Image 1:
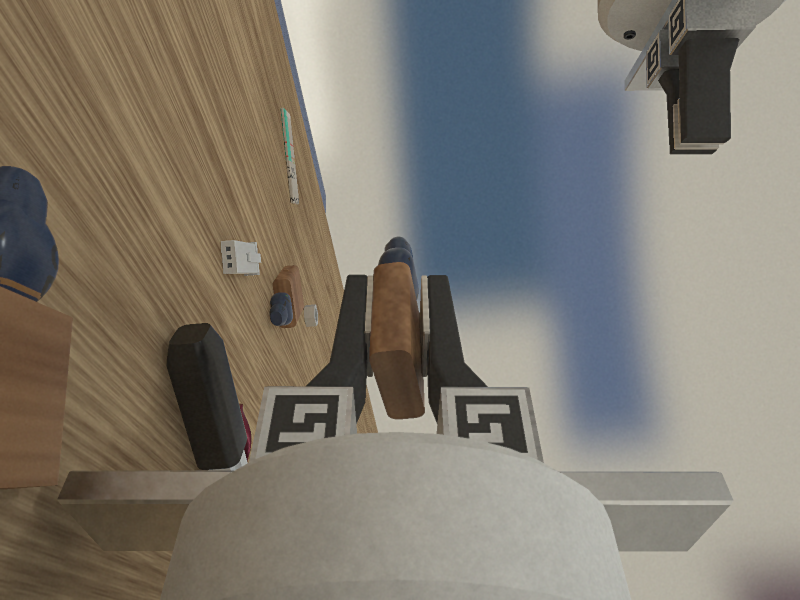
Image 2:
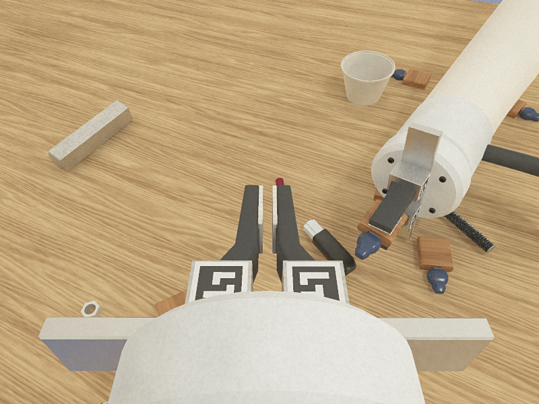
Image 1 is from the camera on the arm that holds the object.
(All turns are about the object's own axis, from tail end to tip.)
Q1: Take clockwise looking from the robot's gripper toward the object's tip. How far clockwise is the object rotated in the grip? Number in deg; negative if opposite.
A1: -10
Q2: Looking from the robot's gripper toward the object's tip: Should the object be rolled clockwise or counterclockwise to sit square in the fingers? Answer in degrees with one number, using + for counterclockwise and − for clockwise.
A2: -10
